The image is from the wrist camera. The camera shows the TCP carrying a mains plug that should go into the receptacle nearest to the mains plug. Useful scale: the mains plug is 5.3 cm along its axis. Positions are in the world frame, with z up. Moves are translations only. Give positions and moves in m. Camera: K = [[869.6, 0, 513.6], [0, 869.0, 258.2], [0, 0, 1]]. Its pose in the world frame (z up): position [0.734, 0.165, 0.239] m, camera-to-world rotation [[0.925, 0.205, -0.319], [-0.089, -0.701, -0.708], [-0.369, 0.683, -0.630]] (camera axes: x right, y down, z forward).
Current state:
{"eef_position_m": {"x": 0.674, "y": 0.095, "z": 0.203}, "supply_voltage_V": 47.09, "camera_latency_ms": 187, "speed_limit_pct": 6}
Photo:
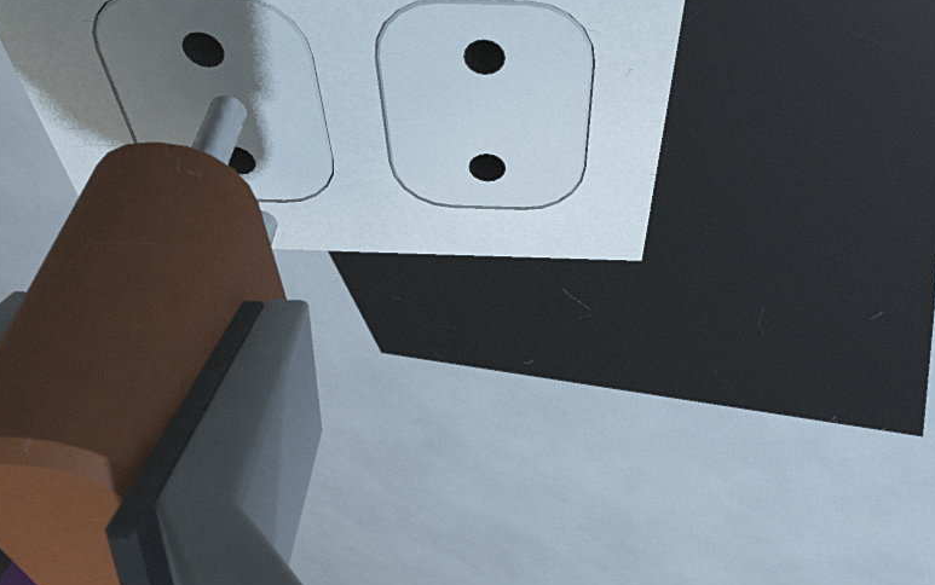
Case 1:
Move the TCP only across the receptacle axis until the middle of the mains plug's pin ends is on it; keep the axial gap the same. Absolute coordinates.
{"x": 0.668, "y": 0.096, "z": 0.205}

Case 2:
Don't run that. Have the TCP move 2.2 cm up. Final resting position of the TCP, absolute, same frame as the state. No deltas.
{"x": 0.674, "y": 0.095, "z": 0.225}
